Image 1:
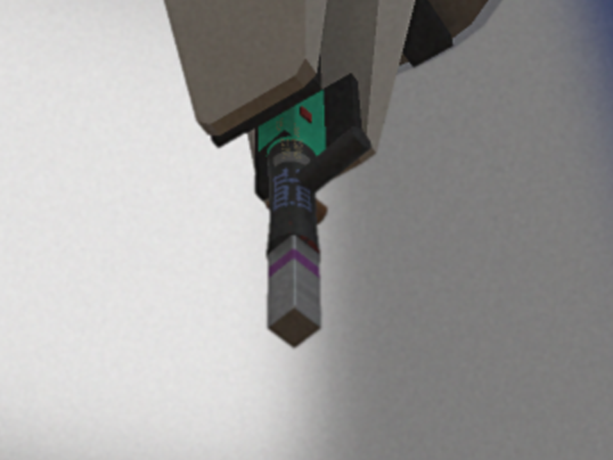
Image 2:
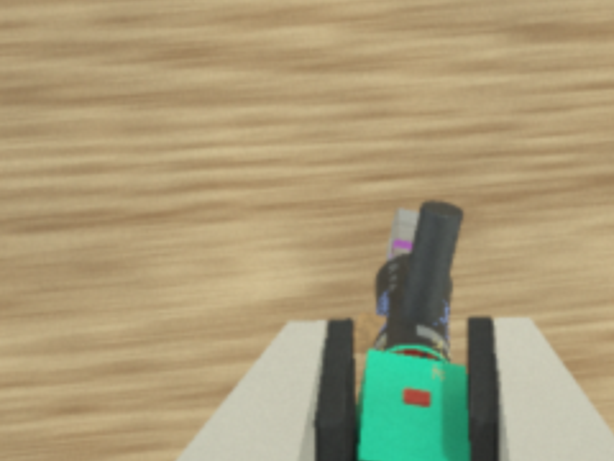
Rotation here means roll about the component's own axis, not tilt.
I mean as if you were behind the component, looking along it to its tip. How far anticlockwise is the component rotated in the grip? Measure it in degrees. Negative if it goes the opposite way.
-12
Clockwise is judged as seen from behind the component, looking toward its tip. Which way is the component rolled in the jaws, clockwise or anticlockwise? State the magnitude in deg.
12° clockwise
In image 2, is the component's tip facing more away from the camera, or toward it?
Away
